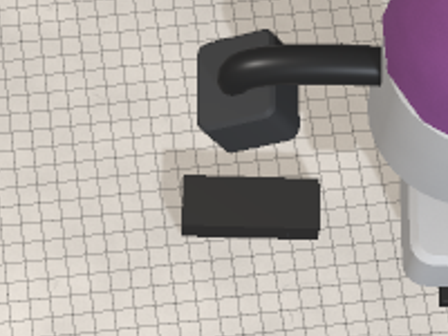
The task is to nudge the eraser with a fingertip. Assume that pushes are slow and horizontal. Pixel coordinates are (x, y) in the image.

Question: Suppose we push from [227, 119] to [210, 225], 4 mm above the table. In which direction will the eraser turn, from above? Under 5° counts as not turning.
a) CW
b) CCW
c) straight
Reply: b
